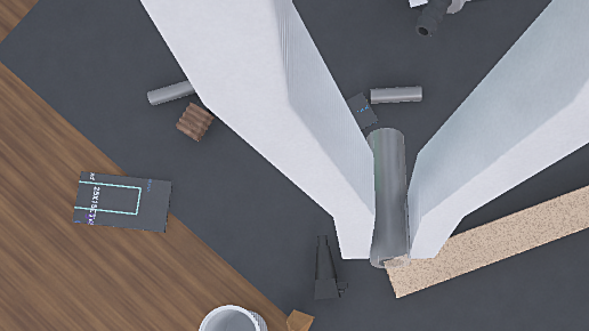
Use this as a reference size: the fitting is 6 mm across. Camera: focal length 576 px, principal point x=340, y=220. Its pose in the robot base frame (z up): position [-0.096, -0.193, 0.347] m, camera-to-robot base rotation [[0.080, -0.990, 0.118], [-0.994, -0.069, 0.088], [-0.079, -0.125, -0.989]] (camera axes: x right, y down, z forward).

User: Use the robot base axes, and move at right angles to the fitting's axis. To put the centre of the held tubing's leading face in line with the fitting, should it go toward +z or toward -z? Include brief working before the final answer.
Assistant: Move to the right ≈ -5.4 mm, along [-0.42, -0.89, -0.15]
Move further from the camera ≈ -6.4 mm, along [-0.12, 0.22, -0.97]
z: -5.4 × -0.15 + -6.4 × -0.97 = 7.0 mm
Answer: +z
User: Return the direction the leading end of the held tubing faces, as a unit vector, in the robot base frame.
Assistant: [0.96, 0.11, -0.25]
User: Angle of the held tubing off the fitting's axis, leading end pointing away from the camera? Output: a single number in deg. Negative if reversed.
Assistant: 10
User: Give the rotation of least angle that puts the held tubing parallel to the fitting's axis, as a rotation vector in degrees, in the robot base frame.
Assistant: [-7, -2, -28]
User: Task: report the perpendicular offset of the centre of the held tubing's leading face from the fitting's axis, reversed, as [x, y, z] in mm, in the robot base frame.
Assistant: [3.1, 3.4, 7.0]
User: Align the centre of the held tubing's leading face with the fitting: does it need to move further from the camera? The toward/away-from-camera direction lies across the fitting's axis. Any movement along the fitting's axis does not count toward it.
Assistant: No
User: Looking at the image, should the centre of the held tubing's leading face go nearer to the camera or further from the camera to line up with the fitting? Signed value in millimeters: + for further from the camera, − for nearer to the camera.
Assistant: -6.4
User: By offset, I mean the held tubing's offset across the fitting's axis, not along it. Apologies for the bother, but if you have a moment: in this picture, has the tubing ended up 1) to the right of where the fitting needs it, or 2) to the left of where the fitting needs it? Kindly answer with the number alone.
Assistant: 1
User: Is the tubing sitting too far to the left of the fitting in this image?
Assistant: No
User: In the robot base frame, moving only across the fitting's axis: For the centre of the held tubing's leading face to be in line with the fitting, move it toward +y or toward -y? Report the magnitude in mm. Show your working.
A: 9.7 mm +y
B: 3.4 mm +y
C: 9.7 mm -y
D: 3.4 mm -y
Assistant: Move to the right ≈ -5.4 mm, along [-0.42, -0.89, -0.15]
Move further from the camera ≈ -6.4 mm, along [-0.12, 0.22, -0.97]
y: -5.4 × -0.89 + -6.4 × 0.22 = 3.4 mm
Answer: B
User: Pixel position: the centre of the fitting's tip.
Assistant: x=423, y=31
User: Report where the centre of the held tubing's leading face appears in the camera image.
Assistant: x=385, y=136
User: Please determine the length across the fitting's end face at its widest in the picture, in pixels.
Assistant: 17
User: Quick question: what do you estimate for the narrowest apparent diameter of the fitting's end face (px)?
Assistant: 11
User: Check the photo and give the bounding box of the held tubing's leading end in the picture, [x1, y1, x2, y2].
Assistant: [367, 127, 403, 145]
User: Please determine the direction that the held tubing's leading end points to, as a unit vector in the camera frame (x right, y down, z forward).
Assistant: [-0.01, -0.93, 0.37]
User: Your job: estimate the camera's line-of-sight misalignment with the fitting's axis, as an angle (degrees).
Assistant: 55
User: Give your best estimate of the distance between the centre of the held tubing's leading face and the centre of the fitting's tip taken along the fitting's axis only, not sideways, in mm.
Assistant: 29.7
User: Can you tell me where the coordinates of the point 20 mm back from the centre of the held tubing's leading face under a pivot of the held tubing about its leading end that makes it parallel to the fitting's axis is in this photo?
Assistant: x=350, y=198
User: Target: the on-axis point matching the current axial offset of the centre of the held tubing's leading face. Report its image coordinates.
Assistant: x=373, y=117
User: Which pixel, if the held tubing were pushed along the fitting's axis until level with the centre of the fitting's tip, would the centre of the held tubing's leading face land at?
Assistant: x=432, y=53
